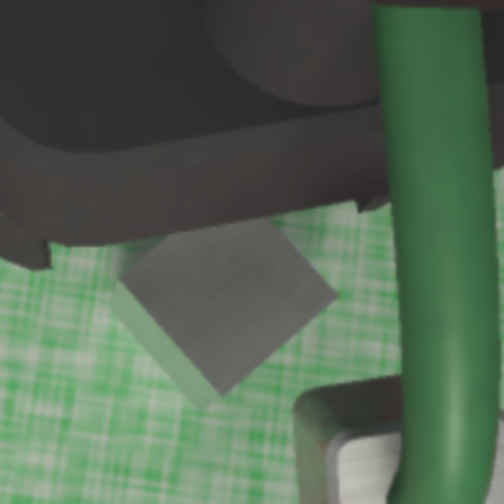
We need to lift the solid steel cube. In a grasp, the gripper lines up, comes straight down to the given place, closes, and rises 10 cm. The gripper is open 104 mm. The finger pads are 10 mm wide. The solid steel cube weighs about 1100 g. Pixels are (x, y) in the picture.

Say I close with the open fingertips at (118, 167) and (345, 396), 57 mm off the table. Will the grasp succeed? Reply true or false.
false
